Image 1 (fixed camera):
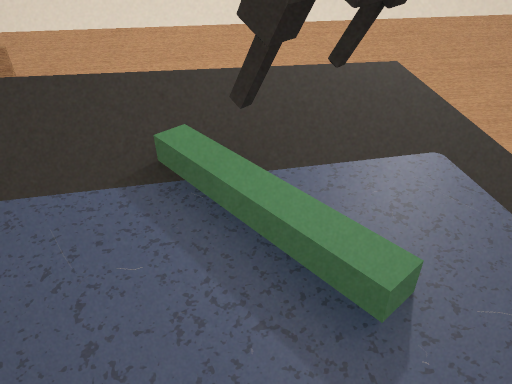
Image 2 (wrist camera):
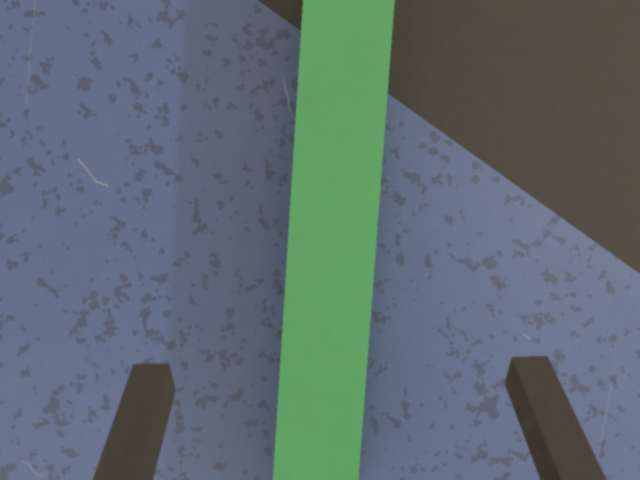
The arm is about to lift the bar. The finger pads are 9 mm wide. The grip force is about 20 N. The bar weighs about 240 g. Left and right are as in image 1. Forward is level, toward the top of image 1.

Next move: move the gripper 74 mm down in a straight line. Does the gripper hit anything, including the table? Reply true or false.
false
